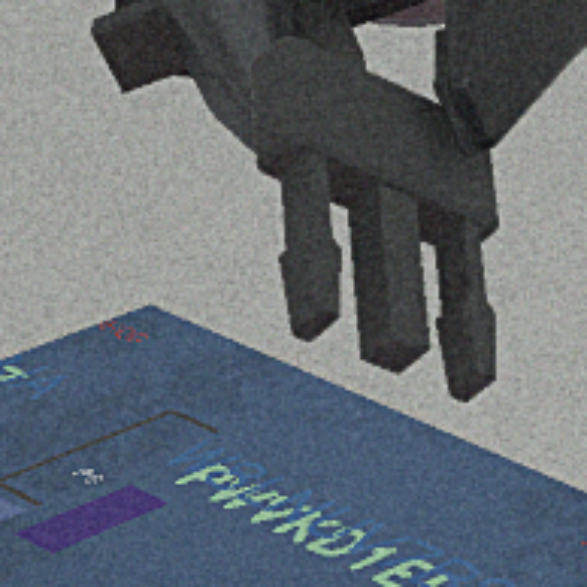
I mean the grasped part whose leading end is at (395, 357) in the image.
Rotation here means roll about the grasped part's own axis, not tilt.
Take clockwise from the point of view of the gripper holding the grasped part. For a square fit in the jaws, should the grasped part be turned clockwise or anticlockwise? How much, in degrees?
31° anticlockwise

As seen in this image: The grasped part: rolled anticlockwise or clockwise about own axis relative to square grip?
anticlockwise
